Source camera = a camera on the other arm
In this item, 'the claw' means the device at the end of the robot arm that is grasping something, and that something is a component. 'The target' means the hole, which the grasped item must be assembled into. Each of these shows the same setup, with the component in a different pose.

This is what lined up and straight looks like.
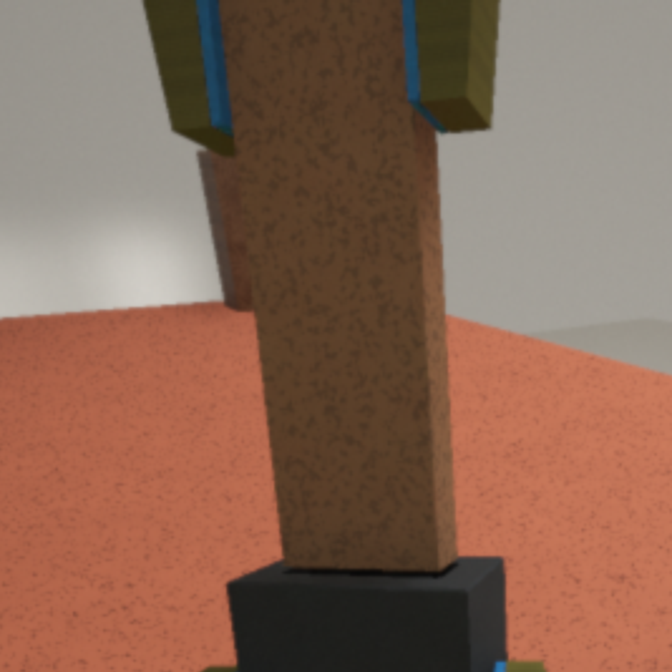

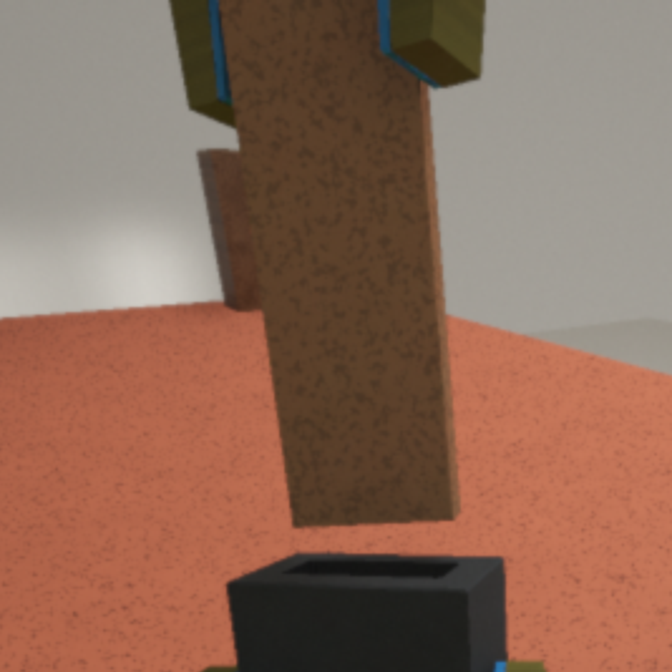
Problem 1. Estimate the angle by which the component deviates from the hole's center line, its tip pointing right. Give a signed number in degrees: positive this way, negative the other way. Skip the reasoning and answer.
1.6

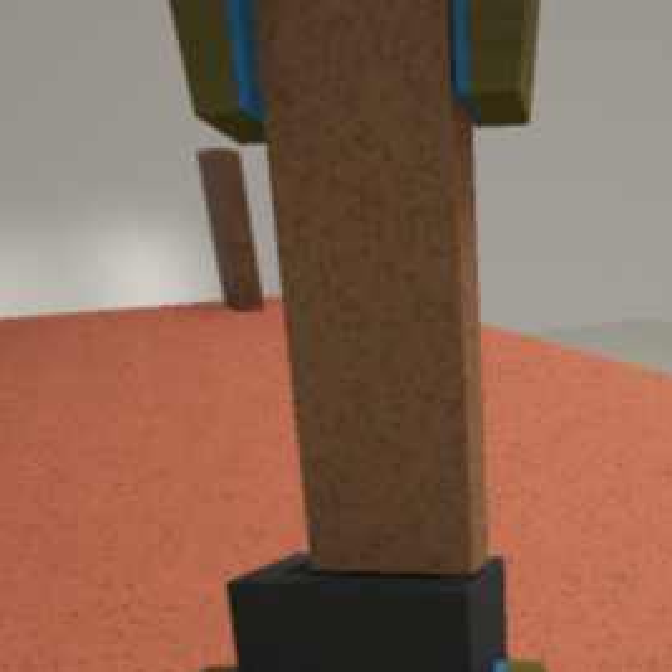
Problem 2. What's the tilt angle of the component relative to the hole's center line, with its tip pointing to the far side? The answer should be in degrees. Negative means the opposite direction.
0.0
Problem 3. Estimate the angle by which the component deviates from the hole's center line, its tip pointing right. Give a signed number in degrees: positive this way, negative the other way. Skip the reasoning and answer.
0.0

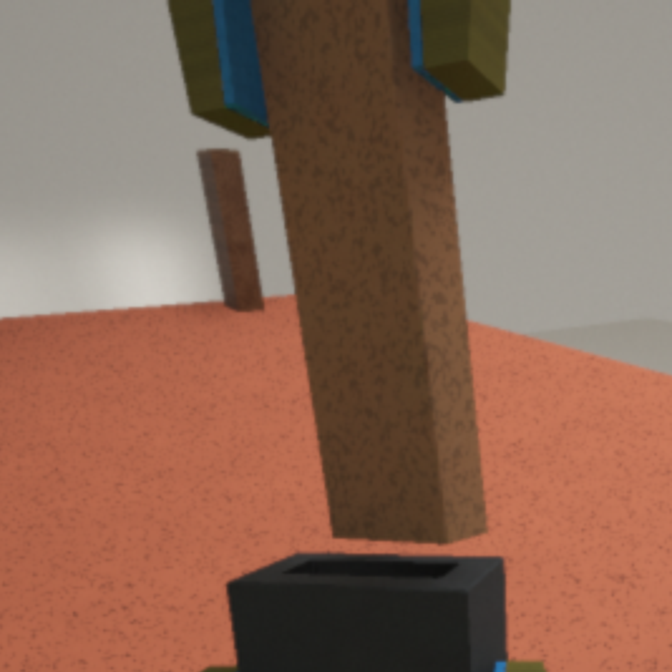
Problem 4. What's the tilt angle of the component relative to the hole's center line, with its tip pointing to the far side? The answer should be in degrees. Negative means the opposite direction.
-1.6
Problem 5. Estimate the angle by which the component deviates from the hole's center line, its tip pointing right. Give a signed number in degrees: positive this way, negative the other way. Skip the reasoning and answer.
3.3

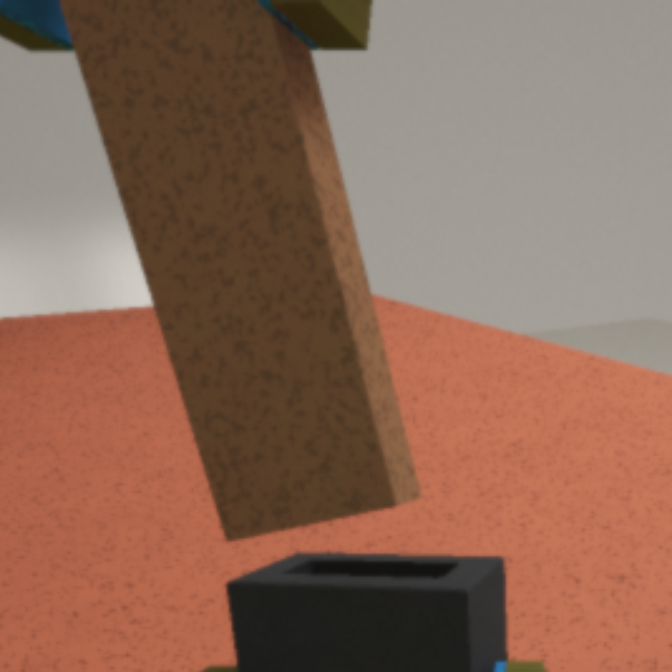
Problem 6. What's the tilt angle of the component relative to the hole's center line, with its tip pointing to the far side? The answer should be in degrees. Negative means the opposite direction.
-6.0
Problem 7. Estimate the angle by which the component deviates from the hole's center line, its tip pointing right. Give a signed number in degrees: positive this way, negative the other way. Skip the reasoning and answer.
9.9

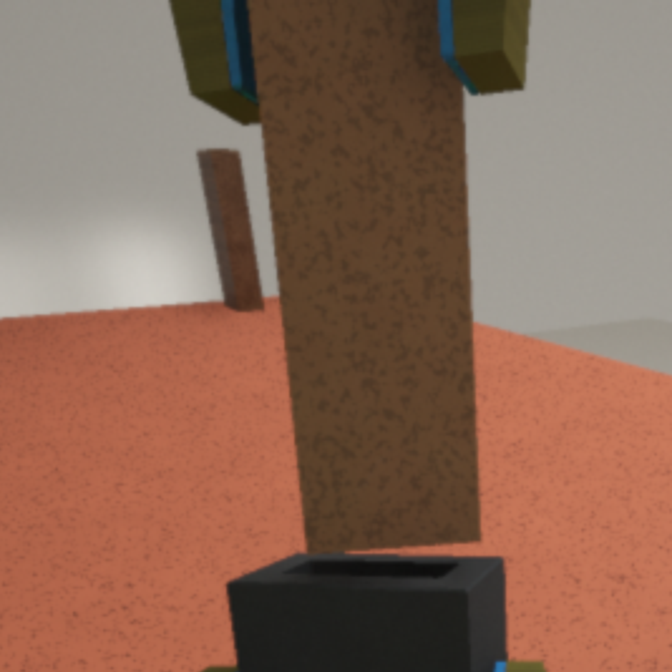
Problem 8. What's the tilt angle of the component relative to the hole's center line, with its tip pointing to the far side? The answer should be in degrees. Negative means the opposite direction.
0.0
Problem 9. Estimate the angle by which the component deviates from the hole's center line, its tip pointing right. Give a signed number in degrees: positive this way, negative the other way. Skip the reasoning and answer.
0.0

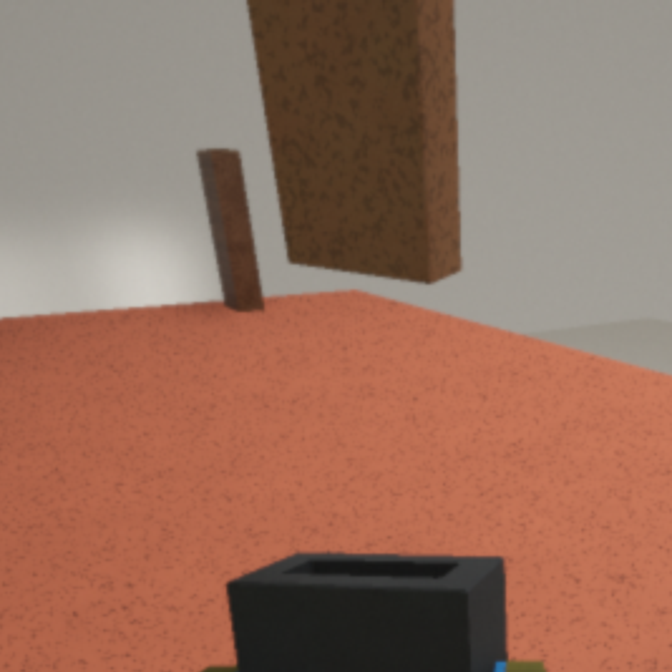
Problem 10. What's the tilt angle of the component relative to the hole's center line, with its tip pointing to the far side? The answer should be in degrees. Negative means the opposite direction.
21.4
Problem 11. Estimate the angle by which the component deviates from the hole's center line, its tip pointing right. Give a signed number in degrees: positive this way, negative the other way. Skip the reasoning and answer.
1.6
